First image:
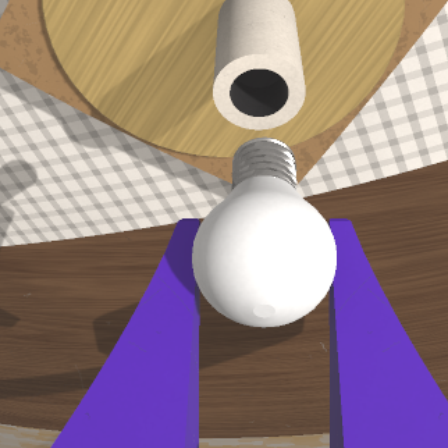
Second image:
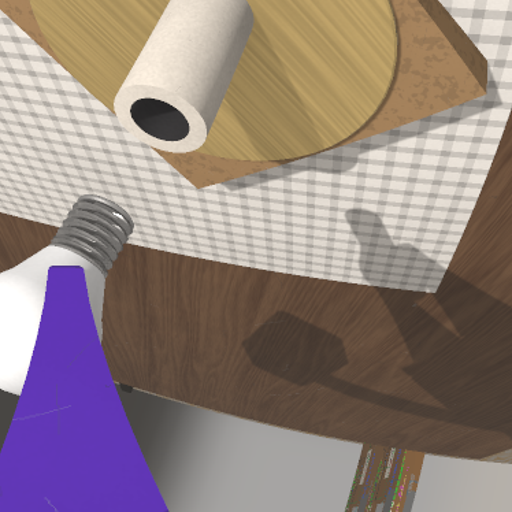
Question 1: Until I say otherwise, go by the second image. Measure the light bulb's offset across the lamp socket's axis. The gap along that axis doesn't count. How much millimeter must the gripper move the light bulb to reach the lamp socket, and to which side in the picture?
1 mm to the right
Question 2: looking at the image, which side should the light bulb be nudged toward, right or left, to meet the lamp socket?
right
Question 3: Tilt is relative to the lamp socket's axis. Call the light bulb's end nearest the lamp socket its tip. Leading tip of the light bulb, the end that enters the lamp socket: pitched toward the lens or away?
Toward the lens
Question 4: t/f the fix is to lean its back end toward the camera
true
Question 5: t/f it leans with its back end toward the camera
false
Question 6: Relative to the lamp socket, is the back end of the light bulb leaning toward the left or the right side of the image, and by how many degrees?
Toward the left side, 2 degrees
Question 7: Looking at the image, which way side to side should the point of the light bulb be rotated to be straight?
Left
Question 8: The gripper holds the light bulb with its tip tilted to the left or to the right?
The tip is tilted to the right.
